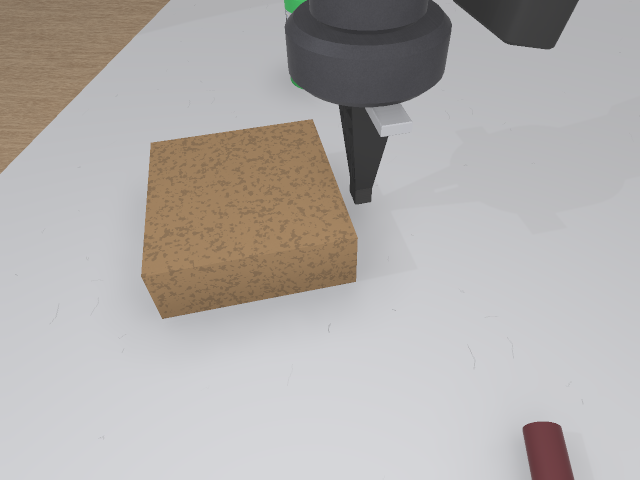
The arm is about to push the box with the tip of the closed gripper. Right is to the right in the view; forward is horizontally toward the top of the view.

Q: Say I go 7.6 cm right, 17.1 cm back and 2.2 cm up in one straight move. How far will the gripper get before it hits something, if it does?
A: All the way
